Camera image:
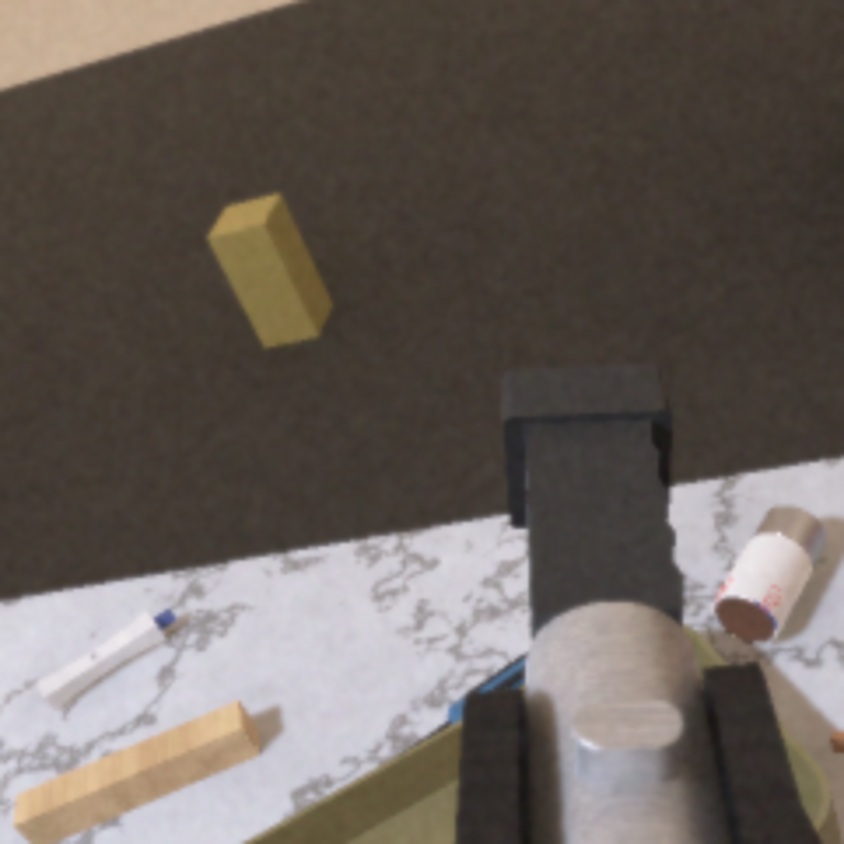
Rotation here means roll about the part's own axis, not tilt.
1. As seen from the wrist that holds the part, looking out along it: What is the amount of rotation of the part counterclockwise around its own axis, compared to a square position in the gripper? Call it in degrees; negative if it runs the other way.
-4.6
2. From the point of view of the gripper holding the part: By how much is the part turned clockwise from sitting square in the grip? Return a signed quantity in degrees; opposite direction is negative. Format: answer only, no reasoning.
+4.6
